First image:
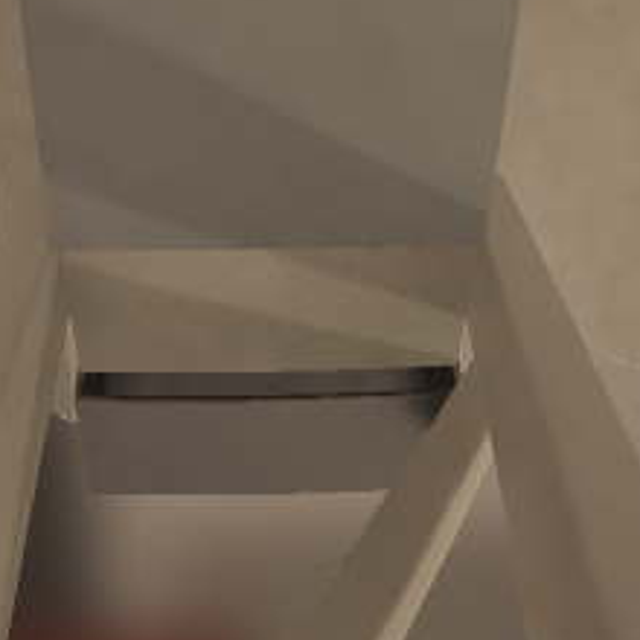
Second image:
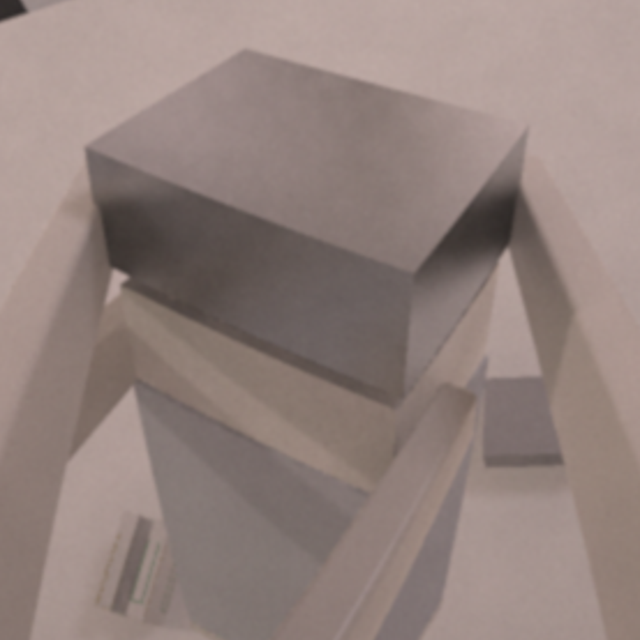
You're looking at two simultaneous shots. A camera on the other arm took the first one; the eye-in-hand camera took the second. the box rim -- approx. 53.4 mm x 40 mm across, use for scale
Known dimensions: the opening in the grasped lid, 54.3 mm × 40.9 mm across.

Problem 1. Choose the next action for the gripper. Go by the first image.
It's lined up and straight, so slide it straight on.
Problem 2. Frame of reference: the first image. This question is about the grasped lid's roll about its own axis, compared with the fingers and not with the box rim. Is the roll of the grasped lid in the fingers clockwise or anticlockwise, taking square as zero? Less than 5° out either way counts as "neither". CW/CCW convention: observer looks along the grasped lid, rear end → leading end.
clockwise
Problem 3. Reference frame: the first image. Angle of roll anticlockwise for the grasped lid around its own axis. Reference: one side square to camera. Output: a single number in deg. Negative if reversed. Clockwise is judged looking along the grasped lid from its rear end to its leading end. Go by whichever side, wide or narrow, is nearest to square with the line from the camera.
-1.6
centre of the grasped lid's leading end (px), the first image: (266, 296)
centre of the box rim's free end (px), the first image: (265, 275)
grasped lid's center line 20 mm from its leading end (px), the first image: (265, 379)
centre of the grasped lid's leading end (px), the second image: (311, 256)
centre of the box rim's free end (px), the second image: (312, 277)
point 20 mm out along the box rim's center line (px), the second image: (311, 182)
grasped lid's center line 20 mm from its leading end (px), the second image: (311, 158)
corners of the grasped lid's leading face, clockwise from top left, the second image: (103, 264), (249, 154), (512, 240), (402, 400)
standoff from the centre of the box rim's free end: 5 mm
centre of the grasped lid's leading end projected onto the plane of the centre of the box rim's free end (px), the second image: (311, 277)
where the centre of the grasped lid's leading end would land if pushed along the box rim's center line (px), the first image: (266, 275)
